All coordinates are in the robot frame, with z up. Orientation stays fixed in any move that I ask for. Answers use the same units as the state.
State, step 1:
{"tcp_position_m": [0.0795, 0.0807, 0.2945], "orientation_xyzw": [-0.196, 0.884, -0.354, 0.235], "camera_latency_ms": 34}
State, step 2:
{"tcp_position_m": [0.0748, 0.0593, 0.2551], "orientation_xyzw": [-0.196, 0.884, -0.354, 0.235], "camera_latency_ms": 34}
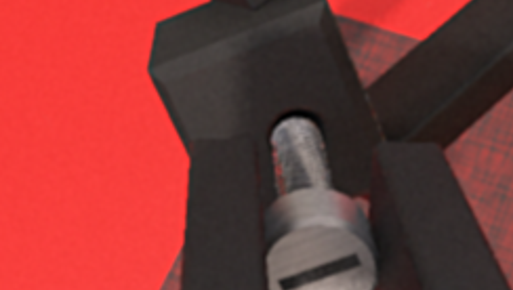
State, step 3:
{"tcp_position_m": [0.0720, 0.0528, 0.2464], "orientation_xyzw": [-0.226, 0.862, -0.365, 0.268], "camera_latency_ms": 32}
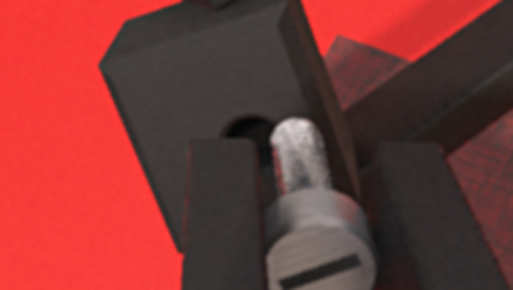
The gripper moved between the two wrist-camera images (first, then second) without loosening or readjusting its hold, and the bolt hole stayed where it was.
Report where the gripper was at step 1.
[0.0795, 0.0807, 0.2945]
